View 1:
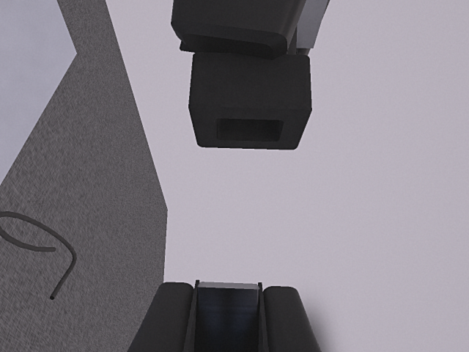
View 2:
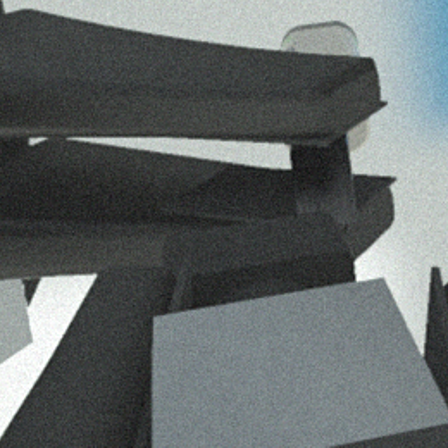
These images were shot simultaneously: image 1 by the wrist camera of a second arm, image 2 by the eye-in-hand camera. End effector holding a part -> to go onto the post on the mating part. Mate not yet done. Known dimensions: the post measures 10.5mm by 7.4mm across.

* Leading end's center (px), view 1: [248, 130]
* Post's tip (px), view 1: [228, 285]
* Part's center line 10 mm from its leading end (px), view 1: [249, 80]
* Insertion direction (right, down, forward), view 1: [-0.04, 0.98, -0.17]
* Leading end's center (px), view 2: [259, 316]
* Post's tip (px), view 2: [323, 186]
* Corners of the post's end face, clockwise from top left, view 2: [288, 149], [348, 142], [358, 222], [299, 229]
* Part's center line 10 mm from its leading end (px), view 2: [271, 374]
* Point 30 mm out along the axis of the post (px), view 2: [324, 305]
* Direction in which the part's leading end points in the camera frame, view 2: [-0.15, -0.15, 0.98]
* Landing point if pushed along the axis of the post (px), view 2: [274, 210]
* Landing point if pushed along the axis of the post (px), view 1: [243, 291]
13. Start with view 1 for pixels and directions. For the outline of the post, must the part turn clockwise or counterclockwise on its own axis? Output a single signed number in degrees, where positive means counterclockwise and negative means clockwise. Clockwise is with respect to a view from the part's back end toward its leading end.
1.1
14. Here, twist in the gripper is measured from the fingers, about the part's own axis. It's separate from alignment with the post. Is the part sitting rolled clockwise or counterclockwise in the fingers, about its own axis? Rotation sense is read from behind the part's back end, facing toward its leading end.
Counterclockwise
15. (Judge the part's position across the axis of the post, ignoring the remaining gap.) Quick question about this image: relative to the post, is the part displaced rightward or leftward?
It's displaced rightward.
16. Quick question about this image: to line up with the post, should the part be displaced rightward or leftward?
It should be displaced leftward.
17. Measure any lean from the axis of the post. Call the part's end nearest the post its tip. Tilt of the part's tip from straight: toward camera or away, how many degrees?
Toward, 9.7°
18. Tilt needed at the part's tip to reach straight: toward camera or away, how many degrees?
Away, 9.7°
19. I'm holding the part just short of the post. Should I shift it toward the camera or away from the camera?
I should shift it away from the camera.
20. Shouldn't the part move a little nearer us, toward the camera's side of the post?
No
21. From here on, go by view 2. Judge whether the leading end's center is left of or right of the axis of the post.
Left
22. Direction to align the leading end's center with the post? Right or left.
Right
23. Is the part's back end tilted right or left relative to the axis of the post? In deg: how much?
9.5° right
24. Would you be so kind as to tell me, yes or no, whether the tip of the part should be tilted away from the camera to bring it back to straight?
No
